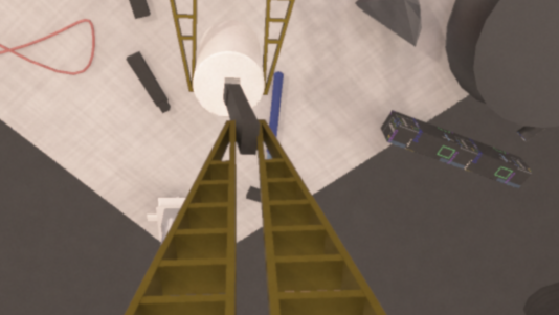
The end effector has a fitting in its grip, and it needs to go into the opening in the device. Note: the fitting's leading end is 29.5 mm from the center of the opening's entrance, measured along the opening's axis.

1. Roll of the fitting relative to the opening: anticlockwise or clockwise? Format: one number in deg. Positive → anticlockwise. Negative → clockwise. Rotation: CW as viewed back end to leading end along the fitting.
-4
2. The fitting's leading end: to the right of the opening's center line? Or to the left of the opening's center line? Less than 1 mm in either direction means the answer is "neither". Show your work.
Leading end at [231, 90], opening at [232, 84]
Gap along the axis ≈ 29.5 mm
Pushed straight in, it lands at [231, 63]
Its miss has a component of 0.7 px to the left
Scale that way ≈ 2.24 px/mm
Offset = 0.7 / 2.24 = 0.3 mm
So: neither
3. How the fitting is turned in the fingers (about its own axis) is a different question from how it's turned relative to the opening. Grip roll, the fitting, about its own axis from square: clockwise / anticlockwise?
clockwise
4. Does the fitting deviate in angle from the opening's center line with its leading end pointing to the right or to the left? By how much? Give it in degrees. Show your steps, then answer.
Leading end at [231, 90]
30 mm back along its center line: [241, 118]
If it were straight, that would be at [230, 127]
The difference has a component of 10.9 px to the right
At about 2.98 px/mm, that's 10.9 / 2.98 = 3.7 mm
Its back end leans asin(3.7 / 30) = 7° that way, so its leading end points to the left
So: left, 7°
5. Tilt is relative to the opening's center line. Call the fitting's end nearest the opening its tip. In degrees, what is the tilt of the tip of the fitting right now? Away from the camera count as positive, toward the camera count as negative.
+7°
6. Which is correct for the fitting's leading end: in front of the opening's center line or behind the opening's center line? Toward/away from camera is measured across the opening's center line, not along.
in front
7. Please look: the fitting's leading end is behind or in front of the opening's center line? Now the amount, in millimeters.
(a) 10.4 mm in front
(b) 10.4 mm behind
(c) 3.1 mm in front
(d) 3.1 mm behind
a
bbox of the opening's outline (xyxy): [224, 77, 240, 92]
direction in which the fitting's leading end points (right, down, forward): [-0.13, -0.39, 0.91]
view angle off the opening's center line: 24°
